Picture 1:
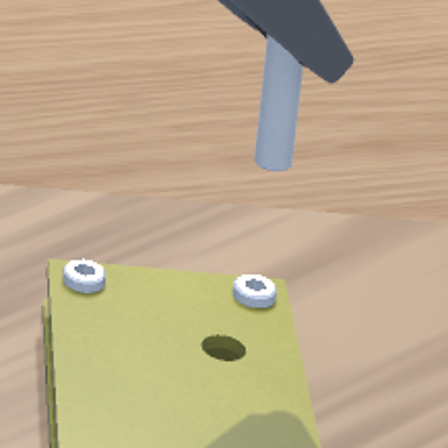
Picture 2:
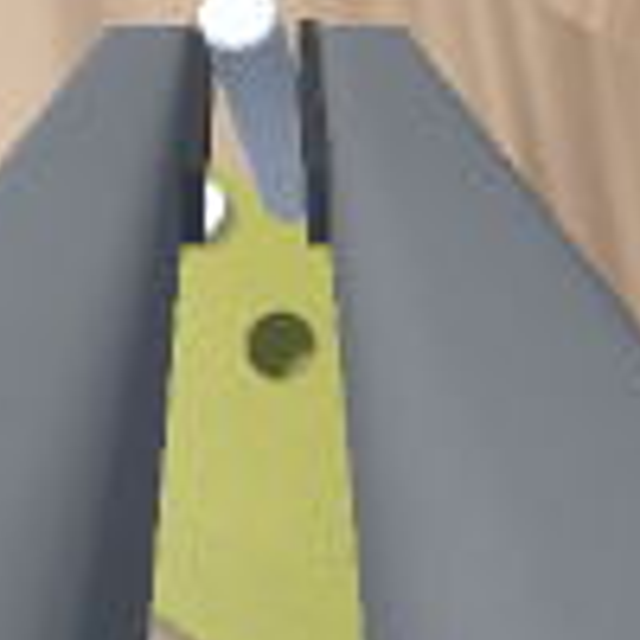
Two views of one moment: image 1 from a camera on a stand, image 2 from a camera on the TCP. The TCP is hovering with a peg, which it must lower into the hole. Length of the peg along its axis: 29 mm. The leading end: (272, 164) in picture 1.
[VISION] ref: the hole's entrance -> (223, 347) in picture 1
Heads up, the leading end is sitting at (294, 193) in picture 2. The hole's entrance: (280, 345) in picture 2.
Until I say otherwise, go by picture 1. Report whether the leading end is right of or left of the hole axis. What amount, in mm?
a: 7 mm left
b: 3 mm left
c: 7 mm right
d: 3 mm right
d
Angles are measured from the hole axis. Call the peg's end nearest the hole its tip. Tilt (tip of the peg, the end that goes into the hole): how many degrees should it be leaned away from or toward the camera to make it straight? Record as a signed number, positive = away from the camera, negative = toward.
4°
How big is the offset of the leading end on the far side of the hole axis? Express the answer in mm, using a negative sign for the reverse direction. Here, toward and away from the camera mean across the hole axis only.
-1
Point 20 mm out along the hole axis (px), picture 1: (239, 235)
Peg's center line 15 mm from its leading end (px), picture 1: (283, 70)
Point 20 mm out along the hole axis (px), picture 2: (267, 272)
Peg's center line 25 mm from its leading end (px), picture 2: (247, 42)
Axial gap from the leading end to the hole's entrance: 34 mm
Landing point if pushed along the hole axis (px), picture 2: (312, 329)
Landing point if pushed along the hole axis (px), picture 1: (245, 355)
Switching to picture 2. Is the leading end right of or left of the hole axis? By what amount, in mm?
Right, 3 mm
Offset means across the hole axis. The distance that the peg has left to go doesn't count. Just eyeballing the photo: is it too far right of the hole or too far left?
It's too far right.
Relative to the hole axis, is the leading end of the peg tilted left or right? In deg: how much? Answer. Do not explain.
Right, 4°
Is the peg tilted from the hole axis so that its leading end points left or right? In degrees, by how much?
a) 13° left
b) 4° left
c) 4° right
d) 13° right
c
